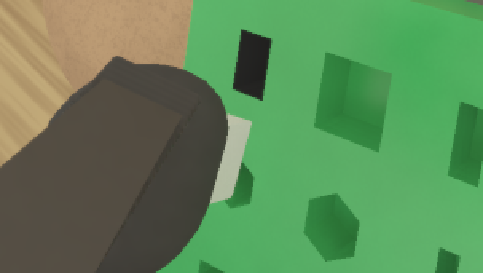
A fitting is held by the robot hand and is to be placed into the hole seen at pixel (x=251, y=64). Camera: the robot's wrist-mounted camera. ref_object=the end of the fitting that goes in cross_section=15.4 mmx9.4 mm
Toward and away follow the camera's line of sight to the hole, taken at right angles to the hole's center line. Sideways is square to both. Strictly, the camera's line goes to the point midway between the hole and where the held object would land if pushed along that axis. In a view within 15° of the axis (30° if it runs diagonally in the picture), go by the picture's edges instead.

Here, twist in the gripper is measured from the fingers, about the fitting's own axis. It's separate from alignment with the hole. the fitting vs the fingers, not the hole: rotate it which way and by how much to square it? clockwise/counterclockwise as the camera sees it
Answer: clockwise, 30.6°
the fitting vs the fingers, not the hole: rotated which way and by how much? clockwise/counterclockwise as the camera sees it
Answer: counterclockwise, 30.6°
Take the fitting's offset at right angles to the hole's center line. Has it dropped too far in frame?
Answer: Yes
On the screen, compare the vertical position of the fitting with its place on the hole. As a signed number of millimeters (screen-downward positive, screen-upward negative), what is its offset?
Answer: +16.7 mm
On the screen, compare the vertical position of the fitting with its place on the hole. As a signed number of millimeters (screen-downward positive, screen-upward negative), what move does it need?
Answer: -16.7 mm
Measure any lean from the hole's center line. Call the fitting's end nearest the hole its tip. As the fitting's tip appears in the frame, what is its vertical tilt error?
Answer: Tip tilted down
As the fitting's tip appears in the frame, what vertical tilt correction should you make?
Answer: Tip tilted up
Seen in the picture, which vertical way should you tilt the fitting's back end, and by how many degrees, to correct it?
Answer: Down, 9.1°
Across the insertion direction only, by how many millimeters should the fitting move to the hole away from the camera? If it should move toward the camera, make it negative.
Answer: +10.4 mm
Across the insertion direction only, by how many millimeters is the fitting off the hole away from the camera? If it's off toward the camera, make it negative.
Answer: -10.4 mm
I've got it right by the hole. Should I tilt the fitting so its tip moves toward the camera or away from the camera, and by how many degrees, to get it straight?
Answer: Tip toward the camera, 10.9°
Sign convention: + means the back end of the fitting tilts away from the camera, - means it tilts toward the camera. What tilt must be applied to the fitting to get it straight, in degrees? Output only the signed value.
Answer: +10.9
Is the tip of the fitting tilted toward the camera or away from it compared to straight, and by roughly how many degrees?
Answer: Away from the camera, 10.9°
